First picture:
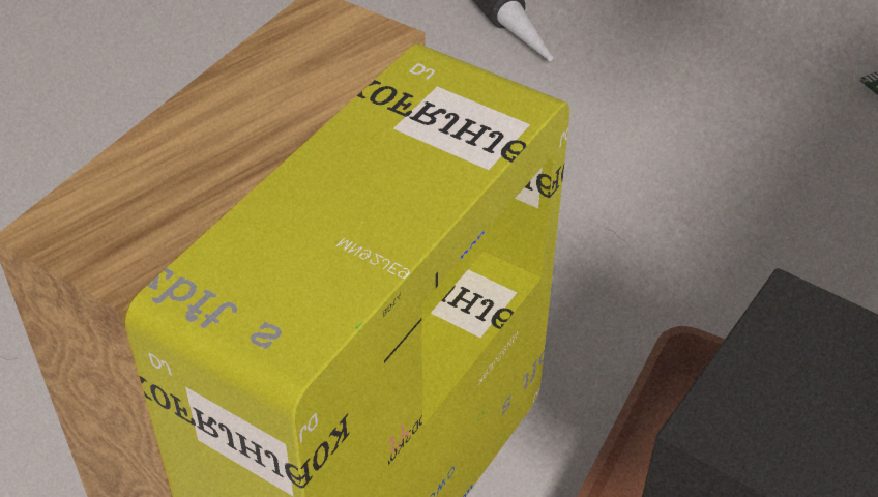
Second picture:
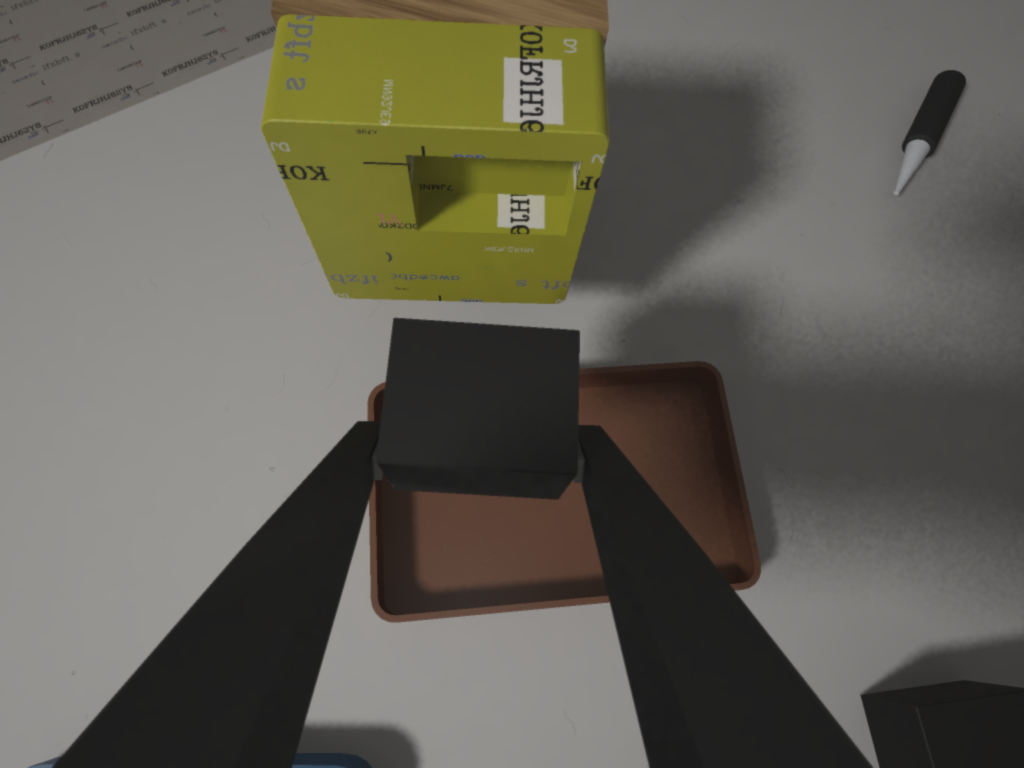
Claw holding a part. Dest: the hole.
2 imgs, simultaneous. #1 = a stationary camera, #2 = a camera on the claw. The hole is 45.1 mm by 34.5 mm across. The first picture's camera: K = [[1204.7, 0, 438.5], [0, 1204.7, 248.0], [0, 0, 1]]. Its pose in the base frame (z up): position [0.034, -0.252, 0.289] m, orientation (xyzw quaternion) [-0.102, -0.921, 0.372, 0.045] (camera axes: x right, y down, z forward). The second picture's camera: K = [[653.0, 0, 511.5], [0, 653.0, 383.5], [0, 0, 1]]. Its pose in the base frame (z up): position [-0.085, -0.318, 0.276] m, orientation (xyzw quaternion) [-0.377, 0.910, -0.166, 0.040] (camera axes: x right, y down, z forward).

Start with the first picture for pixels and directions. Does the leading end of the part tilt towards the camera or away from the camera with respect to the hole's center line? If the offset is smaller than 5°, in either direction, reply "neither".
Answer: neither

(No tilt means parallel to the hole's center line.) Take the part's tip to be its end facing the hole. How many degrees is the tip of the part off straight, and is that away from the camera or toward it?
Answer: 2°, away from the camera

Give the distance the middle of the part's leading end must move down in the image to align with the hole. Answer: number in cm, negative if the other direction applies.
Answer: -0.24

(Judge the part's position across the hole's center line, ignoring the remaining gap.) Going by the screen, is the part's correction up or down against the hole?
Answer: The correction is up on the screen.

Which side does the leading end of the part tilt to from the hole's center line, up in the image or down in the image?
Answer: Up

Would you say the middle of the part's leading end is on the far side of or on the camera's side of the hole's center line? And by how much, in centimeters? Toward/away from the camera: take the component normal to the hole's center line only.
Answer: 0.12 cm to the far side

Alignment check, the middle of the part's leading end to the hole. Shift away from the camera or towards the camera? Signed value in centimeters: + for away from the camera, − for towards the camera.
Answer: -0.12

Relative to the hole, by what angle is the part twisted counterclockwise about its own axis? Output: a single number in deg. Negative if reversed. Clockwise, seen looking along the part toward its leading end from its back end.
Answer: 0
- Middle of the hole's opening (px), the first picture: (488, 289)
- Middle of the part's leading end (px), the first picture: (702, 406)
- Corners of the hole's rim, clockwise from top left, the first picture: (553, 153), (541, 277), (422, 426), (421, 304)
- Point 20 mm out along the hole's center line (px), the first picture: (582, 334)
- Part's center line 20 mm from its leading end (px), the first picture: (809, 463)
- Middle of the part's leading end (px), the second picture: (486, 350)
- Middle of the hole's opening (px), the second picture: (493, 199)
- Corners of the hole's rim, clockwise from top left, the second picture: (405, 155), (583, 161), (565, 235), (417, 230)
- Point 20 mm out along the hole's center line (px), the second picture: (492, 262)
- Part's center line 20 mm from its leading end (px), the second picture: (481, 424)
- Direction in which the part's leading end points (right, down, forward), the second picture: [0.05, -0.94, 0.33]
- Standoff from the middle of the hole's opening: 4.45 cm
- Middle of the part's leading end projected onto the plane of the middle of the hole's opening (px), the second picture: (488, 204)
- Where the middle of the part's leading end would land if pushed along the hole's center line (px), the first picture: (484, 302)
